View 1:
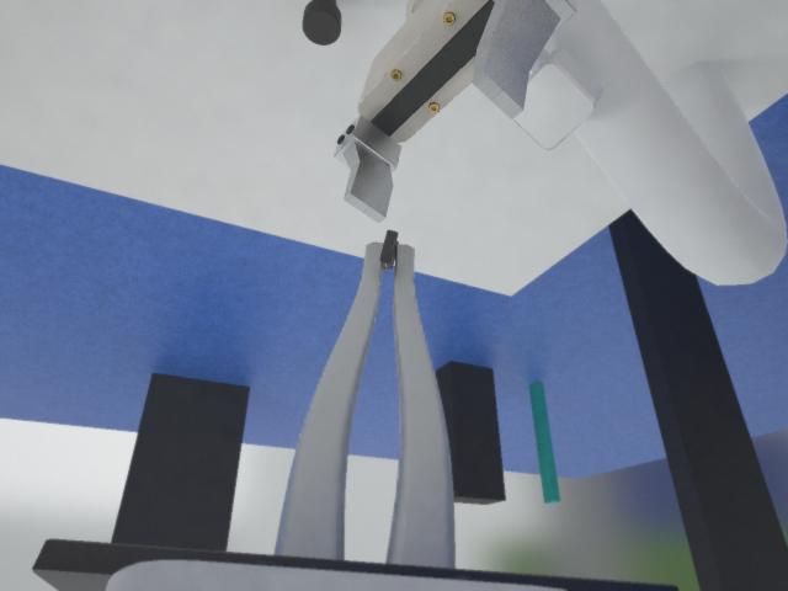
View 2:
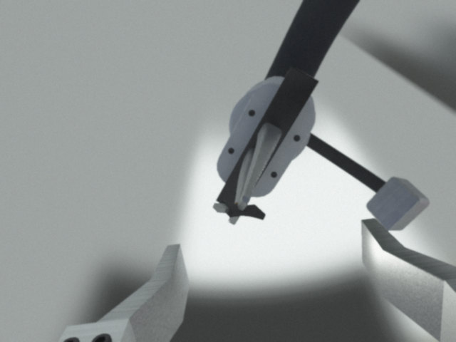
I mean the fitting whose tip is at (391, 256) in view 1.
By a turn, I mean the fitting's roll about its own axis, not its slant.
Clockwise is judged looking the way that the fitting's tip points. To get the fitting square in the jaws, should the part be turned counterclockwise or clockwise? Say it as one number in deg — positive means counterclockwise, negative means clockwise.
10
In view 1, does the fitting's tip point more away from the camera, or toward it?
away
